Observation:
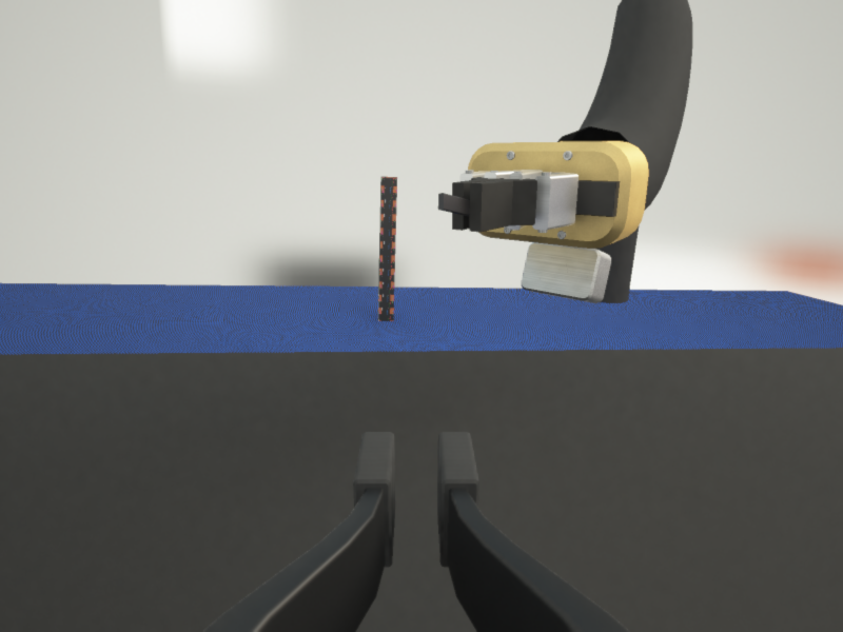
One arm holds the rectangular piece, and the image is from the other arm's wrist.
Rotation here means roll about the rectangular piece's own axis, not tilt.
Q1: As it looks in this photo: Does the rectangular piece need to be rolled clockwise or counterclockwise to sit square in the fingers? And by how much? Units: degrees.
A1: 7.5° clockwise
